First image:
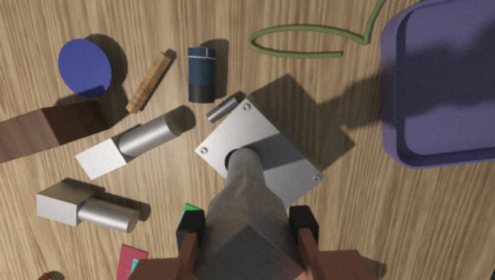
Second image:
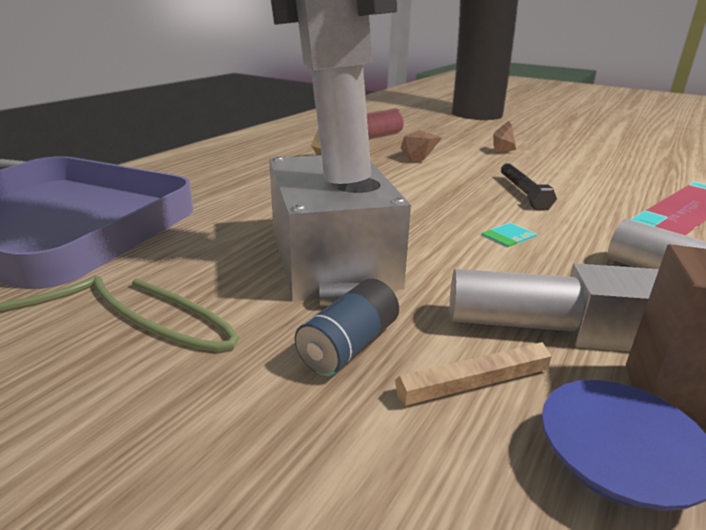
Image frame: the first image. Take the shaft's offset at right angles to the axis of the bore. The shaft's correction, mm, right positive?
-4 mm
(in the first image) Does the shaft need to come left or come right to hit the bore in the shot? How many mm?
Left, 4 mm
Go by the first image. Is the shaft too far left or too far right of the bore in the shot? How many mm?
Right, 4 mm
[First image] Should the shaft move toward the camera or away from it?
away
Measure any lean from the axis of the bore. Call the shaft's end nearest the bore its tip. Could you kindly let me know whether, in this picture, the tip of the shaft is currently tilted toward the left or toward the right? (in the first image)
The tip is tilted toward the left.
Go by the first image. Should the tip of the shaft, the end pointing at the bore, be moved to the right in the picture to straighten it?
Yes
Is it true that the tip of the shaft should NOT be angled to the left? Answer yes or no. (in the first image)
yes
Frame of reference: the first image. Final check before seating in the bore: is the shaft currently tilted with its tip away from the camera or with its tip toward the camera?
It is tilted with its tip 3° away from the camera.
